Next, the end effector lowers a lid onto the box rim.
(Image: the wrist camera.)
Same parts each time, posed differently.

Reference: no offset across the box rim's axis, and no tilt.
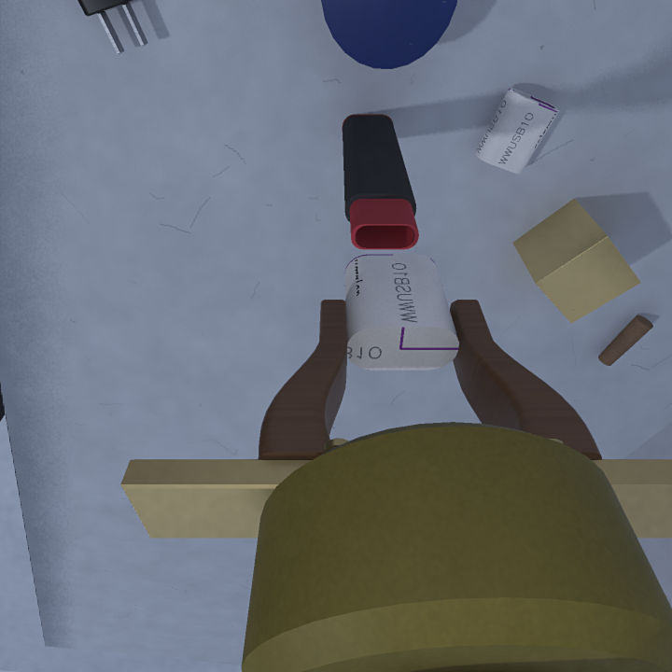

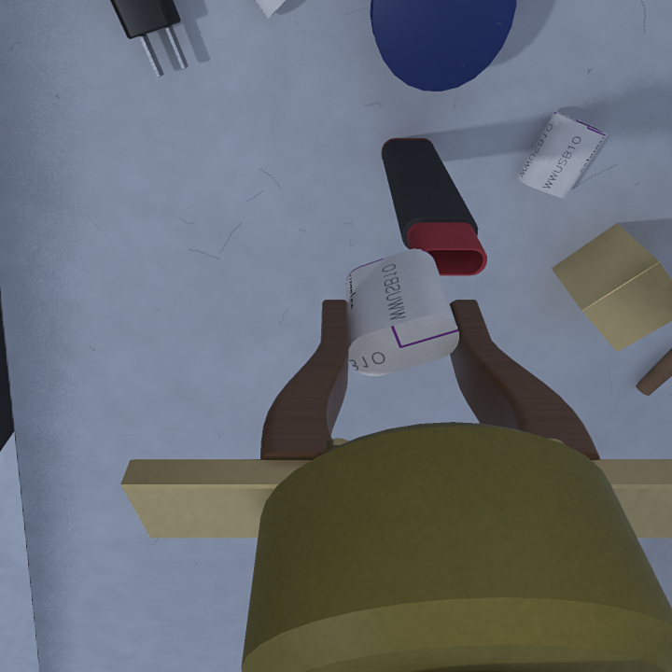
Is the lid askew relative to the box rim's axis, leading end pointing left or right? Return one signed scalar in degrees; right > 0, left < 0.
0
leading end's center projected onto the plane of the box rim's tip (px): (388, 263)
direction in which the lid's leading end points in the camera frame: [0.00, -0.62, 0.79]
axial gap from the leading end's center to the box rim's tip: 9.1 mm

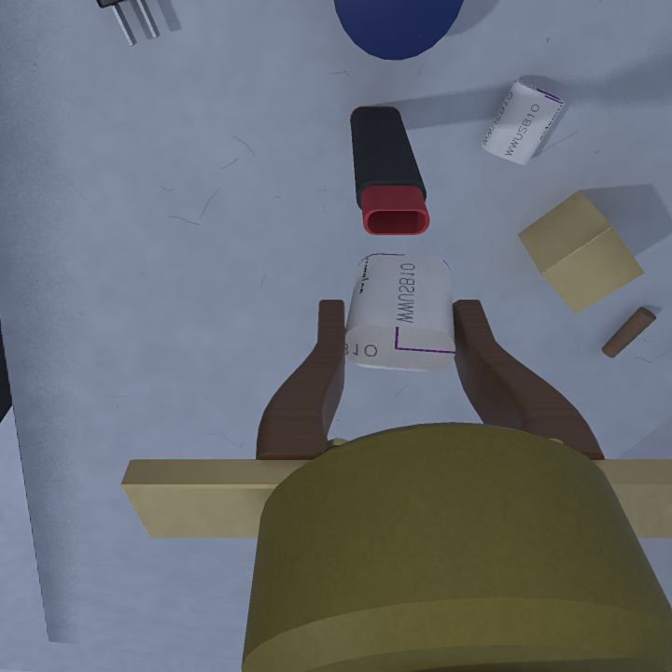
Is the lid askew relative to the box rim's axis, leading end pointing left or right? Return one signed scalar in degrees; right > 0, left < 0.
8
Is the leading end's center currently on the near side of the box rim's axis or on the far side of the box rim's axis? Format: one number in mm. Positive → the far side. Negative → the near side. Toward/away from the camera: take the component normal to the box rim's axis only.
1.9
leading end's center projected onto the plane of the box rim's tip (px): (394, 227)
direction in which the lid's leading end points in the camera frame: [0.14, -0.66, 0.74]
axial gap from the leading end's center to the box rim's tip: 30.8 mm

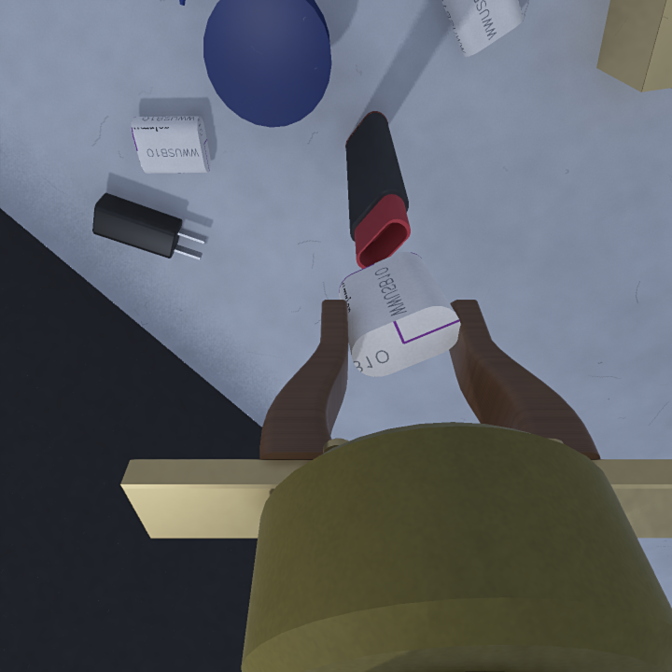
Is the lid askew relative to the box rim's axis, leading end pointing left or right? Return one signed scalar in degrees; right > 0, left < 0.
-7
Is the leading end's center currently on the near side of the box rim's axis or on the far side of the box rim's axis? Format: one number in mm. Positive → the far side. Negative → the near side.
-1.8
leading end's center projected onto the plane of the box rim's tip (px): (377, 242)
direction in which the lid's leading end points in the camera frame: [-0.09, -0.54, 0.84]
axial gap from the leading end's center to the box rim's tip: 25.4 mm
